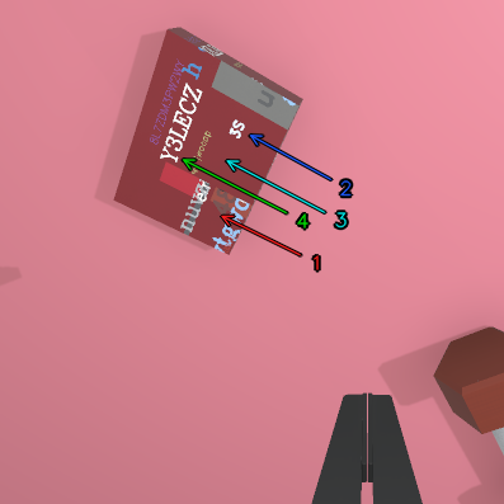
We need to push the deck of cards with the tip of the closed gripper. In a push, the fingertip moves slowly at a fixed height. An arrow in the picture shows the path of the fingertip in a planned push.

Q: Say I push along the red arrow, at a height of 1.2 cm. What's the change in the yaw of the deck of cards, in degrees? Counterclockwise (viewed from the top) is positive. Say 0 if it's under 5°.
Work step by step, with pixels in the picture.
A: The push goes from (300, 255) to (222, 216).
In the picture, it goes mostly left.
The center of mass is at (206, 150).
The push's line passes below the center of mass.
Pushing left, below the center of mass, turns it clockwise.
Answer: -14
